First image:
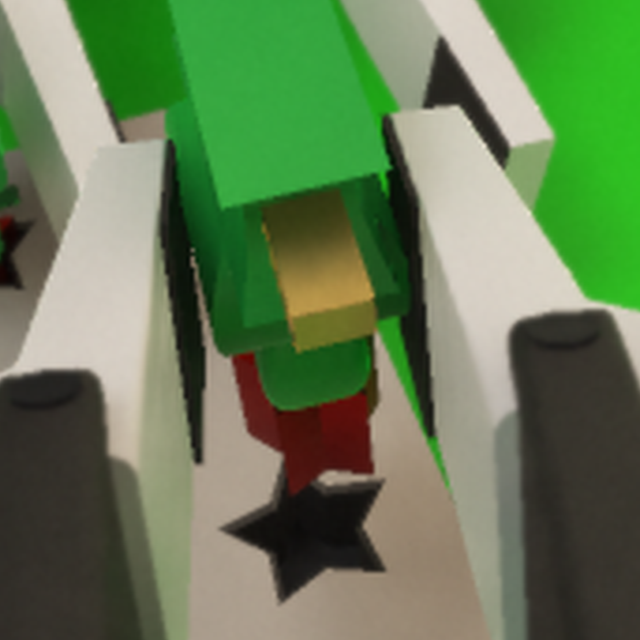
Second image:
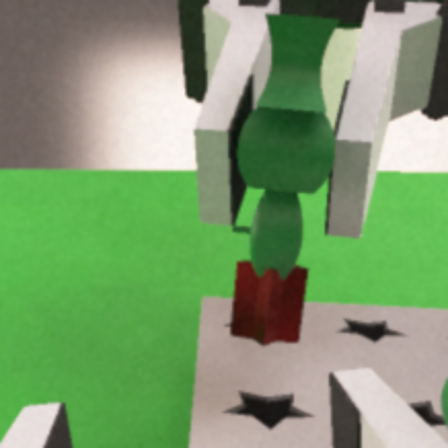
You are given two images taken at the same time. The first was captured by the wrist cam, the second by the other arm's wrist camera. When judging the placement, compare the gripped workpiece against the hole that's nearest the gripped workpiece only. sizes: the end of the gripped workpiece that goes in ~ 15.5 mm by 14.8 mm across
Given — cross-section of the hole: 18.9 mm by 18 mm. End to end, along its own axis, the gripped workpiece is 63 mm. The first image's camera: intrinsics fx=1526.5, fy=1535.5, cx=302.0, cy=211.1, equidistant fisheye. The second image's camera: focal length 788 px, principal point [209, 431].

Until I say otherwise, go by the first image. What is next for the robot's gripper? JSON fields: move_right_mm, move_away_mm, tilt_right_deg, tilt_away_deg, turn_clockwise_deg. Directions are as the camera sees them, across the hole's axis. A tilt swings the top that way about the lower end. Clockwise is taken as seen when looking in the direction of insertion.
{"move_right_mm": -2.2, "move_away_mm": -0.3, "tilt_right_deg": 1, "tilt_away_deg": 3, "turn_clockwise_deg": -4}
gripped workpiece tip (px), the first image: [319, 439]
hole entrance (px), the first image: [310, 526]
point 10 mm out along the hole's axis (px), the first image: [304, 481]
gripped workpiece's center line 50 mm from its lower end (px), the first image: [273, 135]
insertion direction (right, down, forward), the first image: [0.07, 0.69, 0.72]
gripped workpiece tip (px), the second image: [264, 336]
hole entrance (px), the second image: [268, 408]
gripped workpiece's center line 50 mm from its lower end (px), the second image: [292, 95]
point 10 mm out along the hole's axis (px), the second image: [271, 368]
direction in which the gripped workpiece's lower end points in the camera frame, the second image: [-0.08, 0.91, 0.40]
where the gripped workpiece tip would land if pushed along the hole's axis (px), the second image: [258, 407]
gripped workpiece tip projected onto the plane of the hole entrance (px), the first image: [328, 522]

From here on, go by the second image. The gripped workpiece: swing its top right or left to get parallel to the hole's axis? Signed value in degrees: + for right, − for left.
-2

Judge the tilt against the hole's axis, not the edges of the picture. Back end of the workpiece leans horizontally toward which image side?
Right
